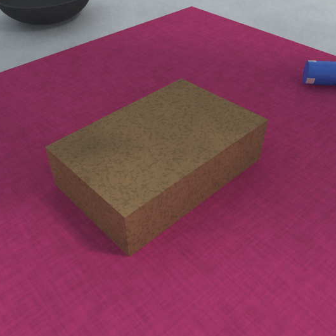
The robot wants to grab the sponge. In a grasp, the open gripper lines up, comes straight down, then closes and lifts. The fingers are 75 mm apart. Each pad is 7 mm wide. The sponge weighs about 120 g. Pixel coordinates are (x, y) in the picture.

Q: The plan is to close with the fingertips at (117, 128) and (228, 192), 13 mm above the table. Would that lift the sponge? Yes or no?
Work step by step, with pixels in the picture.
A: Way in: clear.
The fingers overlap it by 13 mm from their tips.
Width at the pads: 60 mm
Once gripped, the pads press on it head-on.
Weight: about 120 g
Center of mass: (159, 153), 1 mm horizontally from the middle of where it's gripped
The pads can hold that.
Answer: Yes
